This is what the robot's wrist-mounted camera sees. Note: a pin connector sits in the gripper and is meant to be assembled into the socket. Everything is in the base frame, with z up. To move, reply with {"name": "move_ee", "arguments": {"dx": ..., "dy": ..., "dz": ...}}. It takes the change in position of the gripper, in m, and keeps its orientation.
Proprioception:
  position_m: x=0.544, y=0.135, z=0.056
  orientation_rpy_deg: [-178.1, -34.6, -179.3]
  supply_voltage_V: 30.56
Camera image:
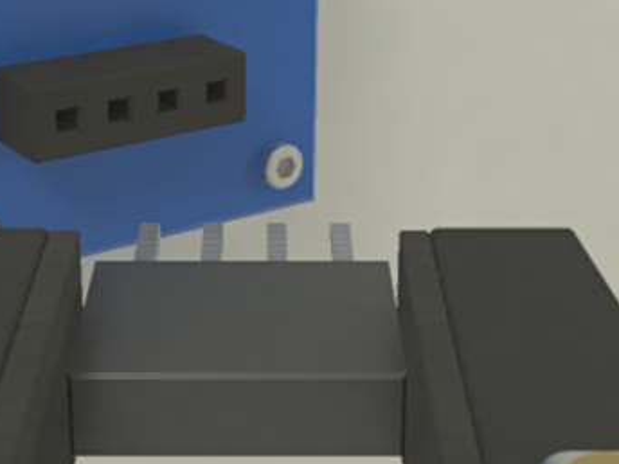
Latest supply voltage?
30.56 V
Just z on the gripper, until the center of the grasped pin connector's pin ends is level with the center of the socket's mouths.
{"name": "move_ee", "arguments": {"dx": 0.000, "dy": 0.000, "dz": -0.018}}
